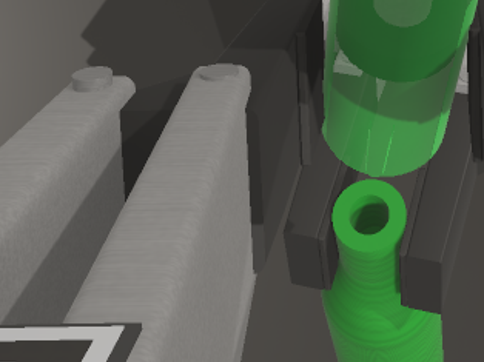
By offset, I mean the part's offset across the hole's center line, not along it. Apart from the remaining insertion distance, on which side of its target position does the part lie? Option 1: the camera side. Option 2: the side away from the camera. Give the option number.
1

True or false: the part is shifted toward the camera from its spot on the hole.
True

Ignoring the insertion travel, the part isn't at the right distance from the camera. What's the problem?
It's too close to the camera.

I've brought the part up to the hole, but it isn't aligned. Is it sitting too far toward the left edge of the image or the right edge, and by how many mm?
The right edge, 2 mm

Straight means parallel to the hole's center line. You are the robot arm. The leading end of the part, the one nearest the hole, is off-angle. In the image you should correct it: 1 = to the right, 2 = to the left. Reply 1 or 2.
1

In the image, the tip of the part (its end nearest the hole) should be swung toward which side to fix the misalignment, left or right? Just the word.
right
